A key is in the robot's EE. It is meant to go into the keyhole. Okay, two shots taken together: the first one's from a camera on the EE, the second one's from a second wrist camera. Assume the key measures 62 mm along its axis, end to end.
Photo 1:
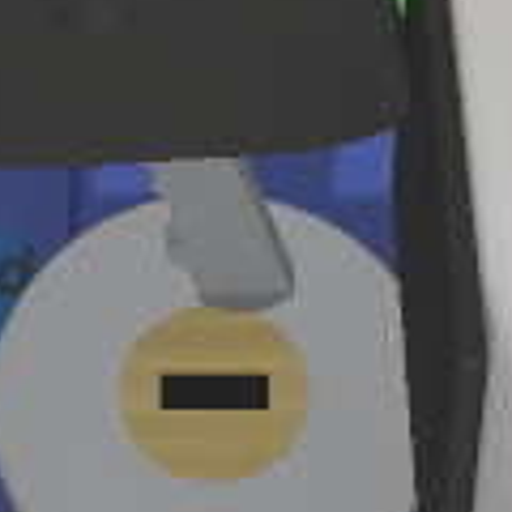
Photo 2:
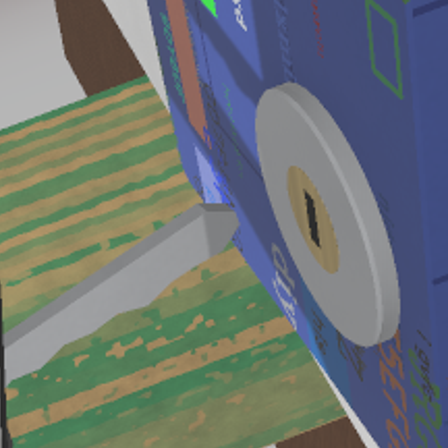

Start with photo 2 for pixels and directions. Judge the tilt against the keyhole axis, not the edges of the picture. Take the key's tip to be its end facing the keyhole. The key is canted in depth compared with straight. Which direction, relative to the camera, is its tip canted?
Away from the camera
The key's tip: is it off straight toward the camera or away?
Away, by 3.2°.
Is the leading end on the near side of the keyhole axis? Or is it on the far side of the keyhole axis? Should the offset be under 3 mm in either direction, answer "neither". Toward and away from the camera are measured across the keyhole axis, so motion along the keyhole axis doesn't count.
neither
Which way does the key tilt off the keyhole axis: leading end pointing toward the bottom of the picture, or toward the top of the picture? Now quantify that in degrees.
Up, 13.3°
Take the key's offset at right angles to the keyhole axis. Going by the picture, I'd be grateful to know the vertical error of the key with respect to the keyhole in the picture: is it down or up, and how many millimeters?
Up, 4 mm
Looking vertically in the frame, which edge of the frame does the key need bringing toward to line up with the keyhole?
The bottom edge
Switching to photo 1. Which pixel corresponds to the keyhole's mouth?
(214, 392)
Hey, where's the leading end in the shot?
(247, 296)
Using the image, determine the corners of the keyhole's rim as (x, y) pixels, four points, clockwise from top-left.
(160, 374), (268, 373), (269, 409), (159, 410)
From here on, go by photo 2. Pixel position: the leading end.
(232, 213)
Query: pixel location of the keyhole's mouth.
(312, 219)
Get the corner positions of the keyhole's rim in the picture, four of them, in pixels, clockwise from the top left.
(303, 187), (314, 200), (321, 251), (311, 238)
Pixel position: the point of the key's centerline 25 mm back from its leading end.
(47, 339)
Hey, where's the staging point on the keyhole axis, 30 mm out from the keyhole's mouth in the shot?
(58, 315)
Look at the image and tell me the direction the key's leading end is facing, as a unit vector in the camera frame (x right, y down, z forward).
[0.83, -0.55, 0.09]
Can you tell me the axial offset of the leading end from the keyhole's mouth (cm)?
0.8 cm
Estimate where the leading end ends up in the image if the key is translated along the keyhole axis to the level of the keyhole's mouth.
(298, 189)
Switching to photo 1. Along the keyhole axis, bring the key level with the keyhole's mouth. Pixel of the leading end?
(247, 348)
